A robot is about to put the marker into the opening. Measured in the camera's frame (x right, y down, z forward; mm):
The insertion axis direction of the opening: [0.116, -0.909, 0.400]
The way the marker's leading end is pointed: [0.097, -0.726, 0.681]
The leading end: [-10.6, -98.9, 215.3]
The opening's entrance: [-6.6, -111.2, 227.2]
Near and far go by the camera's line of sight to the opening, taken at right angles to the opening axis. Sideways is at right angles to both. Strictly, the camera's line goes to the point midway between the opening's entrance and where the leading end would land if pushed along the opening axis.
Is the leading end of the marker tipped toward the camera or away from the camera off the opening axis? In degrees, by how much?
Away, 19°
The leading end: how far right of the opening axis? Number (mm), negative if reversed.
-3
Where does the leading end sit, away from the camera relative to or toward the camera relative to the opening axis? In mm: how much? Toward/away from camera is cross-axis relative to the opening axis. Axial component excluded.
Toward, 6 mm
